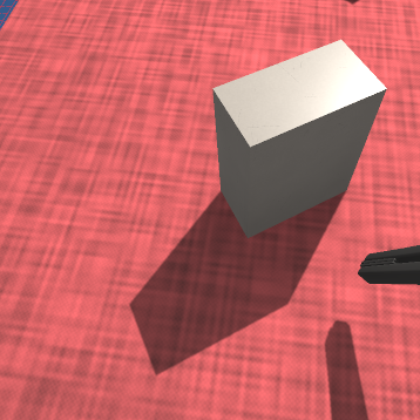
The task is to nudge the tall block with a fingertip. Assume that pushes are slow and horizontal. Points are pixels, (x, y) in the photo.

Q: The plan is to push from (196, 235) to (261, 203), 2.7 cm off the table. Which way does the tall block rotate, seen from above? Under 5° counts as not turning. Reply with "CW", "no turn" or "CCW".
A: CCW
